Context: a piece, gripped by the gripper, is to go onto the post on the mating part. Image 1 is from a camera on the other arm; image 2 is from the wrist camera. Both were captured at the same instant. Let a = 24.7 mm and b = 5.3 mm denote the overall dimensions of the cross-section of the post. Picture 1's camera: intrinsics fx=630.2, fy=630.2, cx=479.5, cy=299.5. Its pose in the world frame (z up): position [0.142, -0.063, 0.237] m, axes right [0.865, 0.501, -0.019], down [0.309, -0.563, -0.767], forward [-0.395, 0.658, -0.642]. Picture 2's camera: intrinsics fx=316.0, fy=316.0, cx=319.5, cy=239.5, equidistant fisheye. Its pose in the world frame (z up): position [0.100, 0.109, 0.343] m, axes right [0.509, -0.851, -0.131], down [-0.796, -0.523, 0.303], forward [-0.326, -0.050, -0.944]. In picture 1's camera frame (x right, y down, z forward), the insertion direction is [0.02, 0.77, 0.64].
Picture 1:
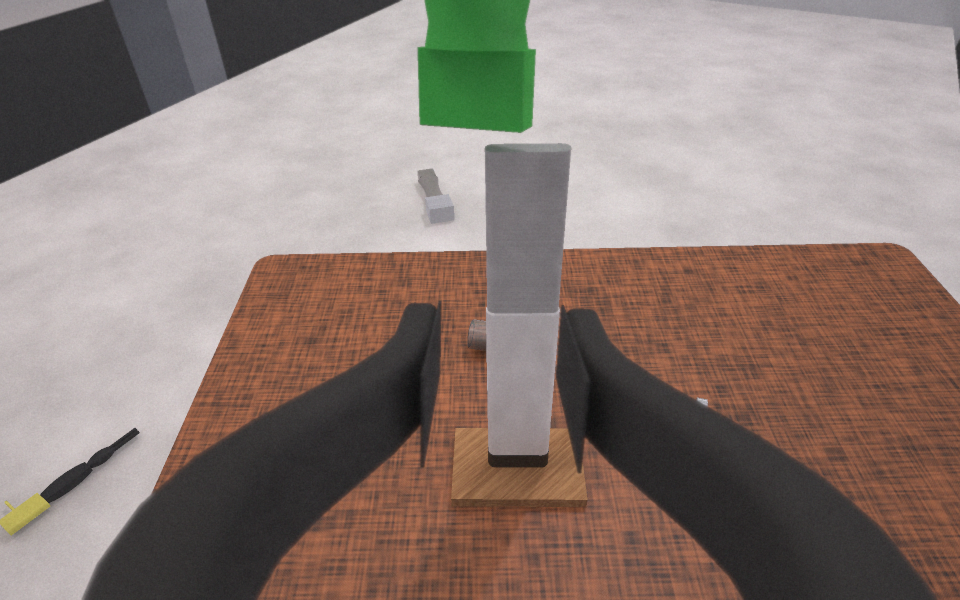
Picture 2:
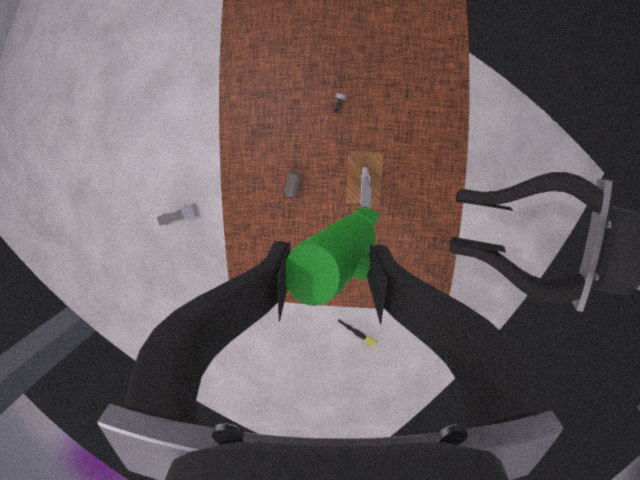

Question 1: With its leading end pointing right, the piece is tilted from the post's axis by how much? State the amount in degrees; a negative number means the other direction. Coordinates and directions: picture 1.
-1

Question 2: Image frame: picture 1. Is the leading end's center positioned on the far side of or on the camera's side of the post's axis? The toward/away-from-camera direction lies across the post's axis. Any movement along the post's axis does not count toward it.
far side

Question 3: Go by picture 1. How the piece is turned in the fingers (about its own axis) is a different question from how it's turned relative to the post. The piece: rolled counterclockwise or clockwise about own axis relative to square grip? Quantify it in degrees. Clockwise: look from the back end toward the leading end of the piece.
19° clockwise

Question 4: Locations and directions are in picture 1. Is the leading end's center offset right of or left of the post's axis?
left

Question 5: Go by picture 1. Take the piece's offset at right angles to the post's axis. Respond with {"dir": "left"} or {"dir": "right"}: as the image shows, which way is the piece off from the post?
{"dir": "left"}

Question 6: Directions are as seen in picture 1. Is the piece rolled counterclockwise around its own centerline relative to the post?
no

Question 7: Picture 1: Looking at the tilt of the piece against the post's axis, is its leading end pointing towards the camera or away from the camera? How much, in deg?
15° towards

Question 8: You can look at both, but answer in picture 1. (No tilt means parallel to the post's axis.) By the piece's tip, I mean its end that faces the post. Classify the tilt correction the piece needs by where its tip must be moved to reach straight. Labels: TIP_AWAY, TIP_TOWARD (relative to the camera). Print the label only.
TIP_AWAY
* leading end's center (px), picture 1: (475,126)
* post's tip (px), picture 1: (527,147)
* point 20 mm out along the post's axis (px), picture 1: (530,78)
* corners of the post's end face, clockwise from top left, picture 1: (485,143), (569,143), (571,151), (485,152)
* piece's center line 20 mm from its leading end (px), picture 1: (476,49)
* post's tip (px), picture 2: (366,205)
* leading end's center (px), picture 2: (362,231)
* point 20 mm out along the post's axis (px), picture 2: (366,212)
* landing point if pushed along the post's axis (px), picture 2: (362,228)
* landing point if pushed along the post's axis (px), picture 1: (476,146)

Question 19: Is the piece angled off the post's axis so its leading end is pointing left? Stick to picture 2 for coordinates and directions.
no

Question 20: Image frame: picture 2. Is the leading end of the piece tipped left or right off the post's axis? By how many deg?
15° right

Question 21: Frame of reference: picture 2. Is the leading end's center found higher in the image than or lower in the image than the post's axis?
lower
